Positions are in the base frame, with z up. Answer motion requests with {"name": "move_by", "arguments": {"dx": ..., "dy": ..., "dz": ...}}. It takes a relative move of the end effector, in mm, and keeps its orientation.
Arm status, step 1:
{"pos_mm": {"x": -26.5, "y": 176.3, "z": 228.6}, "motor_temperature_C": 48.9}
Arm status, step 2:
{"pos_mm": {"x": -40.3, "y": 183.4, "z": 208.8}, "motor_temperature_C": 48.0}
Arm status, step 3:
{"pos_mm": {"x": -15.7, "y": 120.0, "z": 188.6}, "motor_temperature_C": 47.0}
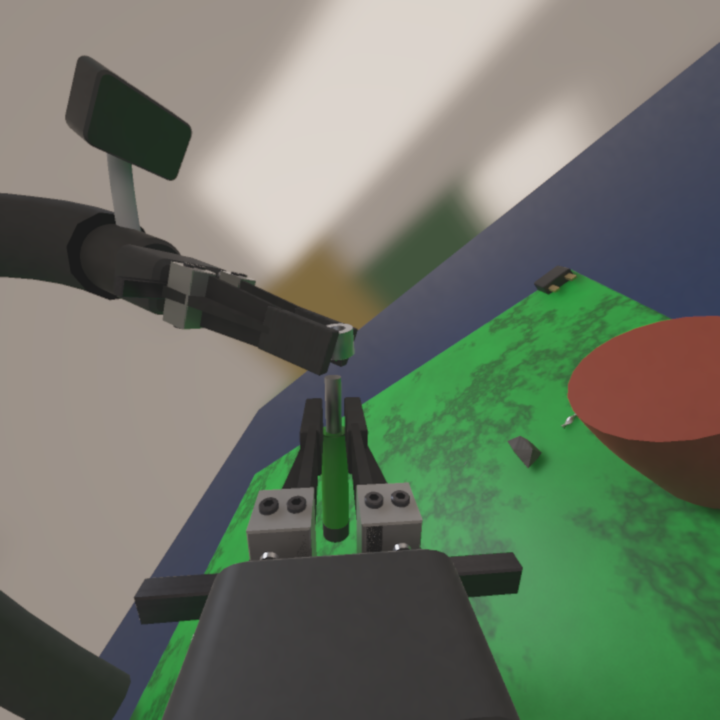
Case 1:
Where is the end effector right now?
{"x": -15.7, "y": 120.0, "z": 188.6}

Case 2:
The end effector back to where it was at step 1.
{"name": "move_by", "arguments": {"dx": -10.8, "dy": 56.3, "dz": 40.0}}

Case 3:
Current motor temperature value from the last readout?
47.0 C
